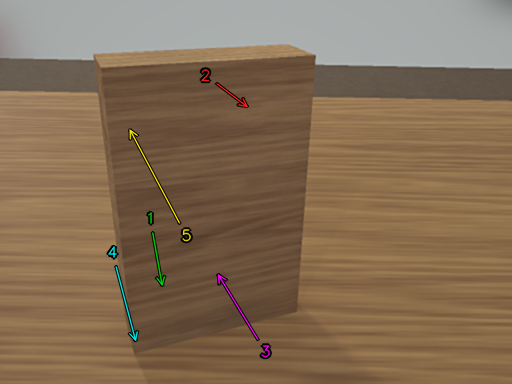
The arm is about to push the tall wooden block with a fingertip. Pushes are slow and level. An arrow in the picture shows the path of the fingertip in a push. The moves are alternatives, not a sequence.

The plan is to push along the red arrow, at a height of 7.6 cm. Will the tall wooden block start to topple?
Yes.

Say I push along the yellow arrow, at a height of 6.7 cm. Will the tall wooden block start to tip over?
Yes
